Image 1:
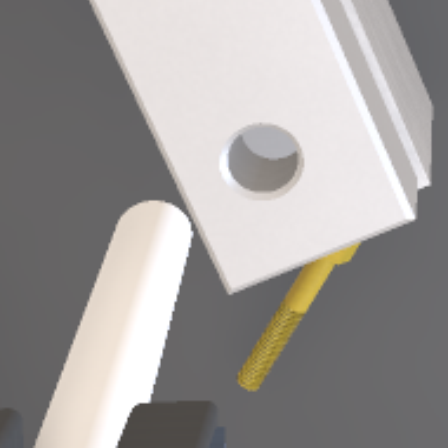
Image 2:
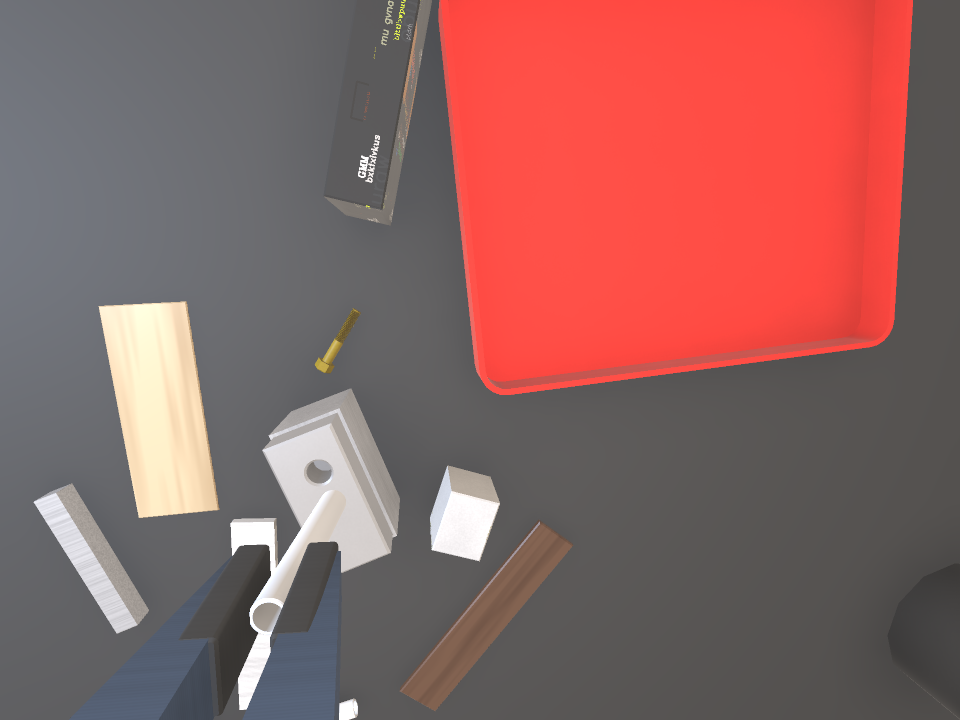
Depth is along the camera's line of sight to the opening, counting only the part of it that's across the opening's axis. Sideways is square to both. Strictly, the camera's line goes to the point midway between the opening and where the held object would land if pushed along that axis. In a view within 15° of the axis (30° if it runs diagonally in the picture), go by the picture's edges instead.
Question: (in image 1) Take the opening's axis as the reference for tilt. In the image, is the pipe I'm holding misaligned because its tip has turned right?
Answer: No

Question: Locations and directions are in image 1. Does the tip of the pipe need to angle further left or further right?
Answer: Further right

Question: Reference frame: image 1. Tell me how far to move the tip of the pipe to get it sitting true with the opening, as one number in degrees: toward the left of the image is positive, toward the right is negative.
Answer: -4.1°

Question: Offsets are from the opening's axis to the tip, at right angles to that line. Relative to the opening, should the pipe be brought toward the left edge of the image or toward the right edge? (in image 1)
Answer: It should be brought toward the right edge.

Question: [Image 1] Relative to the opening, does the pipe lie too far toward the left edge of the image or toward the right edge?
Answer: It lies too far toward the left edge.

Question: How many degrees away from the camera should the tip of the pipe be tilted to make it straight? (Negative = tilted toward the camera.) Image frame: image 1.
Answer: 1.9°

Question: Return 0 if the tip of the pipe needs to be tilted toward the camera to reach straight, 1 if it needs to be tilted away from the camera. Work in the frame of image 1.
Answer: 1
